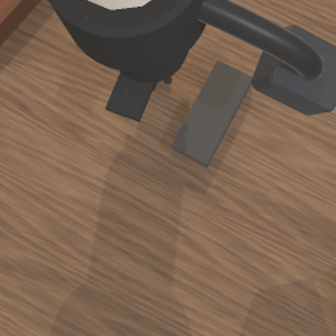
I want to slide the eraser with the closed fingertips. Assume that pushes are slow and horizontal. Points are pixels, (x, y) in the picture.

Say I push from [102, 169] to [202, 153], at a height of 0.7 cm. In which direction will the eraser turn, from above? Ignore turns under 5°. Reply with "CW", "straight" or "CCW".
CCW
